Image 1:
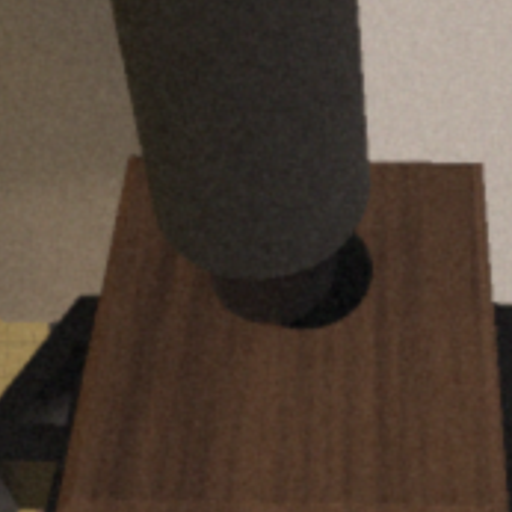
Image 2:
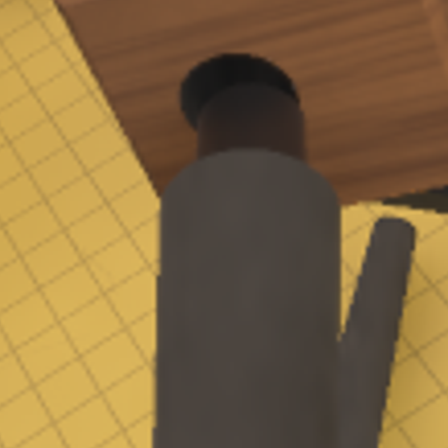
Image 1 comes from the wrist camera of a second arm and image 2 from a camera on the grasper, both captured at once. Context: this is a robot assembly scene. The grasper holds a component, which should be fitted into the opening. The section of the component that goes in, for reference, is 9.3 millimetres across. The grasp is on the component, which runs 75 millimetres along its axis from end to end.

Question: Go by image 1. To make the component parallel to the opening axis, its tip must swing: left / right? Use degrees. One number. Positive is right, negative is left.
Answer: -1

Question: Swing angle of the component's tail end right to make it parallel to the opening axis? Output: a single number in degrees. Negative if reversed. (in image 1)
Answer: 1

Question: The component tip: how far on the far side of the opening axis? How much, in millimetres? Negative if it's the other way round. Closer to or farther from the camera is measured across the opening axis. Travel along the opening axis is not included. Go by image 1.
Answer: -0.1

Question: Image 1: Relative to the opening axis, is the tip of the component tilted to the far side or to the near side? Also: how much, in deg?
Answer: 1° to the far side
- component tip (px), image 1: (273, 270)
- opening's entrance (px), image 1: (305, 269)
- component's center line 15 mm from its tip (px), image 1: (257, 151)
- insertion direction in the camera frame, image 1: [-0.02, 0.68, 0.73]
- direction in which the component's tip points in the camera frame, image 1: [0.00, 0.66, 0.75]
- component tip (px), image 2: (252, 123)
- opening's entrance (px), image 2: (239, 101)
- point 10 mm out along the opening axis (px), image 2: (232, 181)
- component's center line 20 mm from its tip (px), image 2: (248, 295)
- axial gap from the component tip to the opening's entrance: 0.3 mm
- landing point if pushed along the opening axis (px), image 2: (252, 121)
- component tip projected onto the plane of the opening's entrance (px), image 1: (273, 272)

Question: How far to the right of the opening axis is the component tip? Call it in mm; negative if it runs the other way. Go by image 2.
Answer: 1.3

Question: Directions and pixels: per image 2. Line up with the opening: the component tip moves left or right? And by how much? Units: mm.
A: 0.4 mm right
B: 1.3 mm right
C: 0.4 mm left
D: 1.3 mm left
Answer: D
